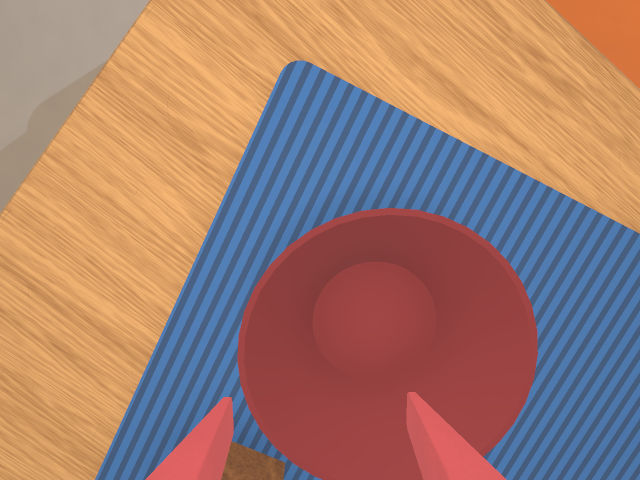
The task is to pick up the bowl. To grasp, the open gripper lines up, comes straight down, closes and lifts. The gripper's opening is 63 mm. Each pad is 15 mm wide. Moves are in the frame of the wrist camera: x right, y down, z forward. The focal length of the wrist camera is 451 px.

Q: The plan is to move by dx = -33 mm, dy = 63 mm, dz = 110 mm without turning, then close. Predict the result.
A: A finger hits the bowl on the way in.
